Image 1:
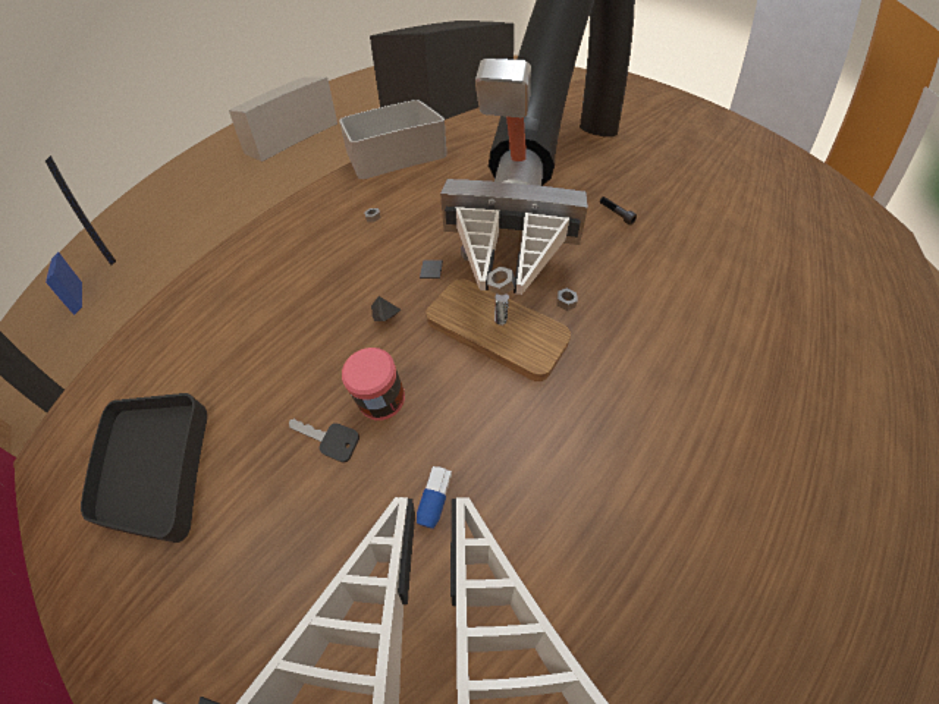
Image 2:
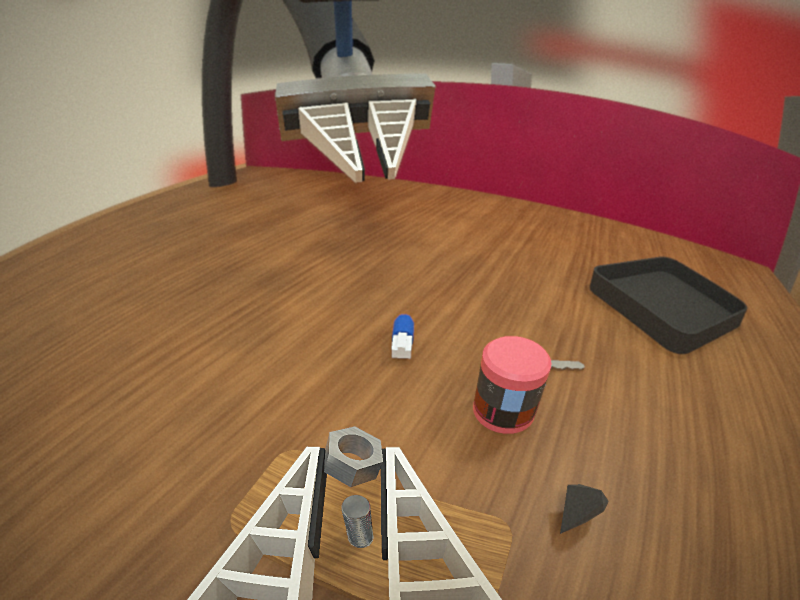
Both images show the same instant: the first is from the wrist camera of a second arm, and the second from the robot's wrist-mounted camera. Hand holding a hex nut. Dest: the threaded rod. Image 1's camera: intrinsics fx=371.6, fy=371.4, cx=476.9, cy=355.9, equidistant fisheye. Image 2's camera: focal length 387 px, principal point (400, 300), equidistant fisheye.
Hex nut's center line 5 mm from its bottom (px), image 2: (353, 454)
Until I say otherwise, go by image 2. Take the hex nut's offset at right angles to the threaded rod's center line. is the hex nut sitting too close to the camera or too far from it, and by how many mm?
too far from the camera, 5.3 mm
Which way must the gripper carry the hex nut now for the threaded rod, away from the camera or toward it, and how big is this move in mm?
Toward the camera, 5.3 mm.
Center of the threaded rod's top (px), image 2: (355, 506)
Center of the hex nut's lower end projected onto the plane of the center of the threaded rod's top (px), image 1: (502, 302)
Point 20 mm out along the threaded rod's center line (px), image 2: (350, 473)
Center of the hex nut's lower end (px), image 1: (503, 285)
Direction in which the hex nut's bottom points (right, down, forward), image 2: [-0.29, 0.89, 0.35]
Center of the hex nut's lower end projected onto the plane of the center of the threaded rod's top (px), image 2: (353, 493)
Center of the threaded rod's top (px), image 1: (501, 296)
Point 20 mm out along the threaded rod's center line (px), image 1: (502, 276)
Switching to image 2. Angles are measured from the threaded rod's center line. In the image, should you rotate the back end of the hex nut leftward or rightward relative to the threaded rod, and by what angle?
Leftward, 17°
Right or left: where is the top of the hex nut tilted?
right
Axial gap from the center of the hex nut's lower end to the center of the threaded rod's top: 17.1 mm
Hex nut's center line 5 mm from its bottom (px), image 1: (501, 280)
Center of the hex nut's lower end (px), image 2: (349, 465)
